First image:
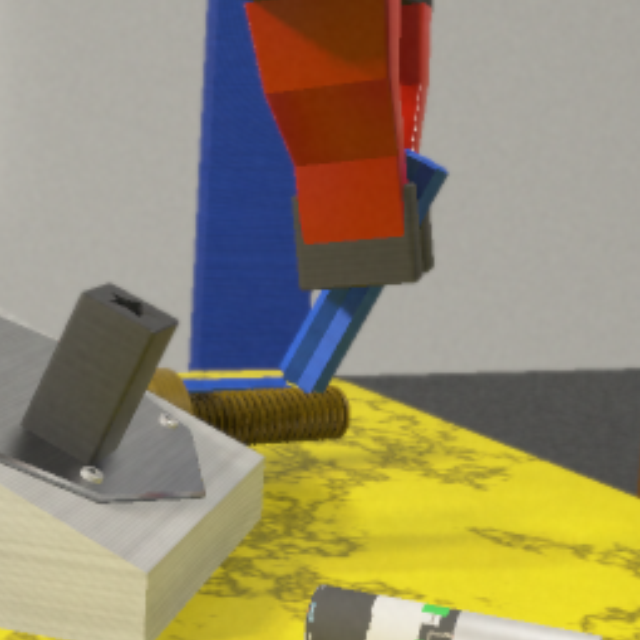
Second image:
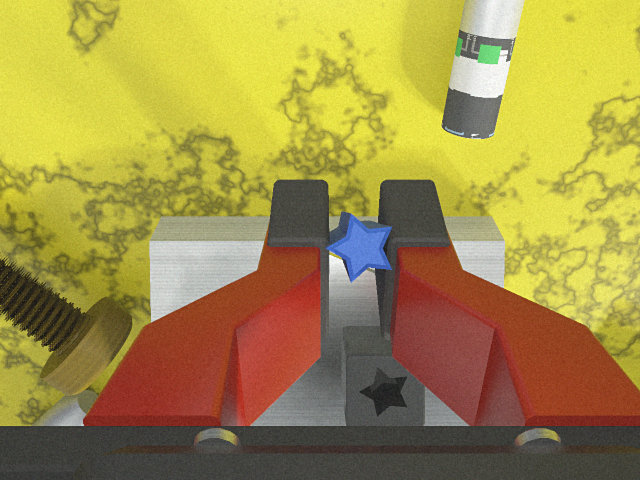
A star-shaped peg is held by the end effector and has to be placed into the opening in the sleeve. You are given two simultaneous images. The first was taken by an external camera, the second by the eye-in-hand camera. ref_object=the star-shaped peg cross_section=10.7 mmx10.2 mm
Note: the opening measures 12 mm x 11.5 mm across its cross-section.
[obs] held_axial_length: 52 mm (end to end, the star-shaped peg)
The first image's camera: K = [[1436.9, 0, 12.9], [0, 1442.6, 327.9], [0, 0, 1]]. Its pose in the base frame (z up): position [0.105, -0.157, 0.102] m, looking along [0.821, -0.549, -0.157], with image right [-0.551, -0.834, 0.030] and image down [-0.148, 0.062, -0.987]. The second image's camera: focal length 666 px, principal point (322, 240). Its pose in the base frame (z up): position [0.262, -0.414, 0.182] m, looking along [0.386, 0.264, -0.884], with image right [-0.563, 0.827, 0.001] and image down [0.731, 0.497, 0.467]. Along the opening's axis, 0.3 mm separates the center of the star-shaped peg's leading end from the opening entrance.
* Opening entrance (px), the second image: (385, 391)
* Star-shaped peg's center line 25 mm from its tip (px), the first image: (357, 278)
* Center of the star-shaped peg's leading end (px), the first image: (298, 383)
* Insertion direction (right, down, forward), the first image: [-0.40, 0.87, 0.29]
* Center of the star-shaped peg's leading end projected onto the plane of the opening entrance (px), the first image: (297, 384)
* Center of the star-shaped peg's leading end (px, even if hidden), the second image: (348, 234)
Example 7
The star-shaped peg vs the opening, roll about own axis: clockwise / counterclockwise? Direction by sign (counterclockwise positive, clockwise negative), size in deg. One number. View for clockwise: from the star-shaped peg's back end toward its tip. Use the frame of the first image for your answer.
0
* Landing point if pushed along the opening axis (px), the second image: (348, 234)
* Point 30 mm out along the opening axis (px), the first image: (193, 176)
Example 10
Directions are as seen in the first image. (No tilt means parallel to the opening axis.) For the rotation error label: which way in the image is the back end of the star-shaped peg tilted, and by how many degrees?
Right, 2°
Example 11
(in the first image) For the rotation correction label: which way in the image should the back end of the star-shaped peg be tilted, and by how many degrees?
Left, 2°
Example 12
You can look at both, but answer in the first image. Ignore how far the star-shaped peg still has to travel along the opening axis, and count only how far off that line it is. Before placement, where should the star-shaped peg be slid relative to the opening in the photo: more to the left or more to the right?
It should be slid more to the left.
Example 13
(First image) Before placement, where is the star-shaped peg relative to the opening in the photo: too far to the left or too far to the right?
It's too far to the right.
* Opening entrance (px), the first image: (131, 306)
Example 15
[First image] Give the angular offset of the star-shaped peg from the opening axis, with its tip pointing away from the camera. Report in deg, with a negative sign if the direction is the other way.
0
